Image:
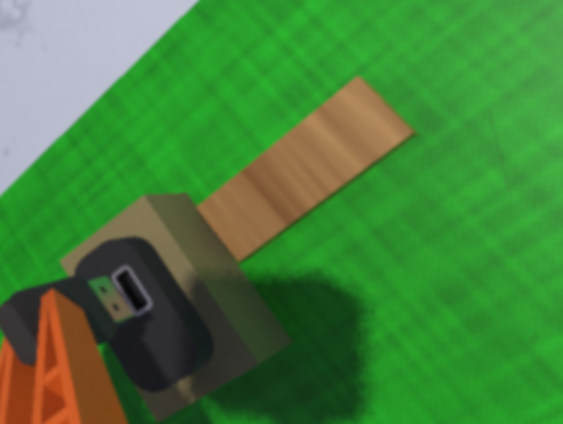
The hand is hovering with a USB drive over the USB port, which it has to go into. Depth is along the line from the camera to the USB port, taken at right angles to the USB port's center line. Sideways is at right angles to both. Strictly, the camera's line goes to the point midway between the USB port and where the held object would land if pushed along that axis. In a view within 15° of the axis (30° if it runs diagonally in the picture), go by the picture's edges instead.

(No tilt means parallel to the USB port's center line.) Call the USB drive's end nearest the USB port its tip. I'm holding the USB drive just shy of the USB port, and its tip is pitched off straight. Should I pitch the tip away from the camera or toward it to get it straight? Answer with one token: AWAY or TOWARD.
AWAY
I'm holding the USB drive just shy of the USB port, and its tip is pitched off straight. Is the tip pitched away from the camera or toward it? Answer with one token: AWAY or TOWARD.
TOWARD
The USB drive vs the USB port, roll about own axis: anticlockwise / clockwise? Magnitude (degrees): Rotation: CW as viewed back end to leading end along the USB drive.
4 degrees anticlockwise
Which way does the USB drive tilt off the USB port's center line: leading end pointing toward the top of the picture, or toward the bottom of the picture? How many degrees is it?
1 degree up
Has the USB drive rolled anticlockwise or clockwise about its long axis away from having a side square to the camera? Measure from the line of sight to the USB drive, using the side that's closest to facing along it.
anticlockwise
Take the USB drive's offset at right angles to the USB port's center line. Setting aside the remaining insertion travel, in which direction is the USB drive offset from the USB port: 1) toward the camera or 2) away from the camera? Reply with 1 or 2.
1
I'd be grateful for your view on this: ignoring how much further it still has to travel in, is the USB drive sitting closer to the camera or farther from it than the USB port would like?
closer
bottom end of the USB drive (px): [114, 299]
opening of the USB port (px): [131, 290]
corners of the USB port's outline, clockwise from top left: [114, 277], [126, 268], [149, 304], [136, 312]
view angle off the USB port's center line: 27 degrees
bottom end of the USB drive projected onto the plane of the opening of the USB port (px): [176, 281]
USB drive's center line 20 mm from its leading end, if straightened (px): [74, 311]
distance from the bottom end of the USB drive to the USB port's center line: 0.0151 m
